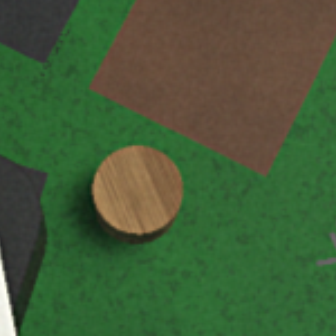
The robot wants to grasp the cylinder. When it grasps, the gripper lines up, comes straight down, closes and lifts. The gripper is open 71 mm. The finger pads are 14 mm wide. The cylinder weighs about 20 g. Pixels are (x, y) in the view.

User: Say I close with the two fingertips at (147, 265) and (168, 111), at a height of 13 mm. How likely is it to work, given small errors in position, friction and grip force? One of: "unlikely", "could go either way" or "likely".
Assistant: likely
